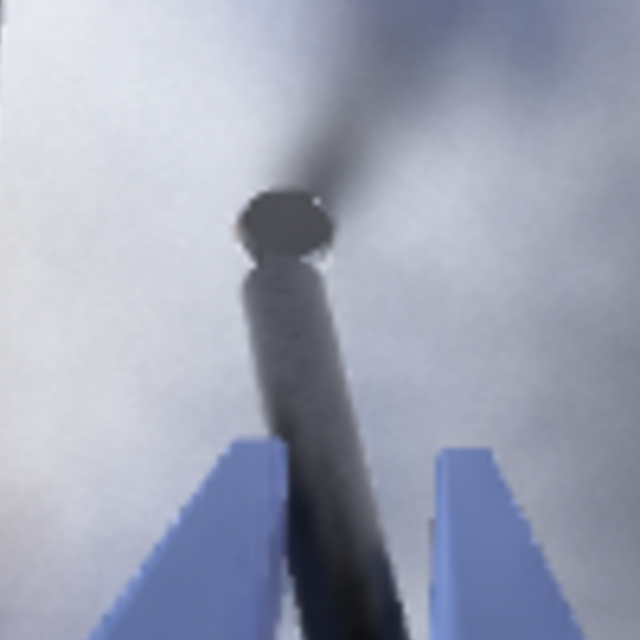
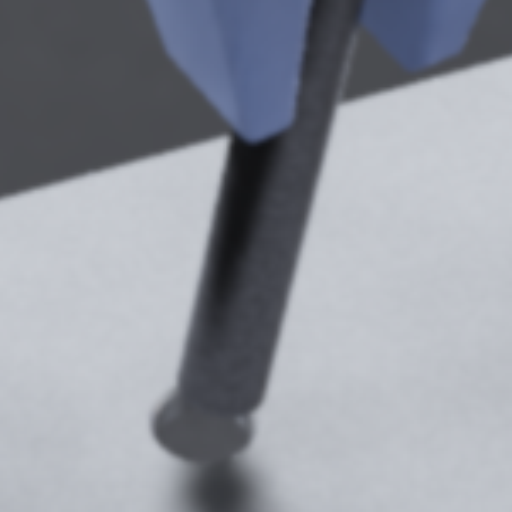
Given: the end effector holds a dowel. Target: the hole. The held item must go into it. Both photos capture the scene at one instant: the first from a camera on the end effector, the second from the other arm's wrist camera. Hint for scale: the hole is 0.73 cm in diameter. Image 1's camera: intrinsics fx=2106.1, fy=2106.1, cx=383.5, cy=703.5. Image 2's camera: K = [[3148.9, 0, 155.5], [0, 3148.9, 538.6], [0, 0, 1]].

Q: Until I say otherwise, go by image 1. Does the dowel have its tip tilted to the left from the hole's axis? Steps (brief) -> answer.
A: Tip at [282, 294]
30 mm back along its center line: [332, 529]
If it were straight, that would be at [247, 533]
The difference has a component of 83.1 px to the right
At about 15.31 px/mm, that's 83.1 / 15.31 = 5.4 mm
Its tail end leans asin(5.4 / 30) = 10° that way, so its tip points to the left
So: yes
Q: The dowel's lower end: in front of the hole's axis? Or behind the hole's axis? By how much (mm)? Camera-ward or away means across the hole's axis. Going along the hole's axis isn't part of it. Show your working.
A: Image 1: tip at [282, 294], hole at [286, 235]
Image 2: tip at [221, 386], hole at [203, 421]
Let g be the gap along the axis, d the offset away from image 1's camera, and s the offset to the right in image 1
s ≈ 0.4 mm
In image 1 it looks 4.3 mm out along the axis: 0.5 g + 0.87 d = 4.3
In image 2 it looks 2.6 mm out along the axis: 0.65 g - 0.69 d + 0.33 s = 2.6
Solving: g = 5.6 mm, d = 1.7 mm
So: 1.7 mm behind
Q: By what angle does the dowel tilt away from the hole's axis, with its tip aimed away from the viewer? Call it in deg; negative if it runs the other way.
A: 2
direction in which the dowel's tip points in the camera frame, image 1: [-0.14, -0.66, 0.74]
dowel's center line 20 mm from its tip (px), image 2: [271, 171]
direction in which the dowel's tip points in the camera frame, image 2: [-0.16, 0.69, 0.71]
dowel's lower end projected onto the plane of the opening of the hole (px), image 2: [219, 437]
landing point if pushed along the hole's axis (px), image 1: [288, 256]
